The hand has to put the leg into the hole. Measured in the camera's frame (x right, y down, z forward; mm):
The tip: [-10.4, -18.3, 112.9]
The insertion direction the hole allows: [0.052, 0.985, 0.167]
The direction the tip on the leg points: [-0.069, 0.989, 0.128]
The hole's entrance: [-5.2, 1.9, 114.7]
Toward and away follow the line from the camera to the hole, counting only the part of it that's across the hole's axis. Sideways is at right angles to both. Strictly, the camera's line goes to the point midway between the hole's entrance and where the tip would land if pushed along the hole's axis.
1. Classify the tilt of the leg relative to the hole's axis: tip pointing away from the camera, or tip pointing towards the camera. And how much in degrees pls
1.7 deg towards
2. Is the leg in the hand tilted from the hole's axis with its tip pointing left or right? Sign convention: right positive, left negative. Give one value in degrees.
-7.0
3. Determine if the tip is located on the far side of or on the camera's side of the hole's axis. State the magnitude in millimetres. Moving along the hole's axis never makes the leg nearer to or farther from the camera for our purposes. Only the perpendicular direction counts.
1.9 mm to the far side
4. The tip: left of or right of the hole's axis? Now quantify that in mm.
4.0 mm left
